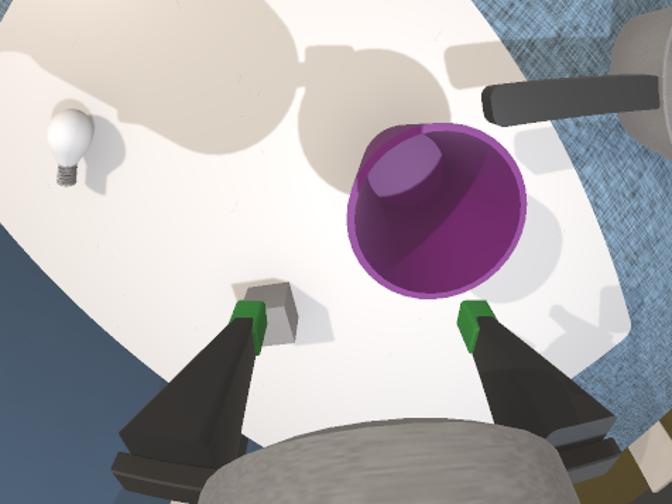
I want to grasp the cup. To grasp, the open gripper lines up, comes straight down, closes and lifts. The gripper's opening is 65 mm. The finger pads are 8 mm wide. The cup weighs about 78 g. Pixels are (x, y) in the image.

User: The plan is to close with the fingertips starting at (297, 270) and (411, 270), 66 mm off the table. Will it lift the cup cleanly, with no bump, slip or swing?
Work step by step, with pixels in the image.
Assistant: Way in: a finger hits the cup at (440, 291).
Answer: No.
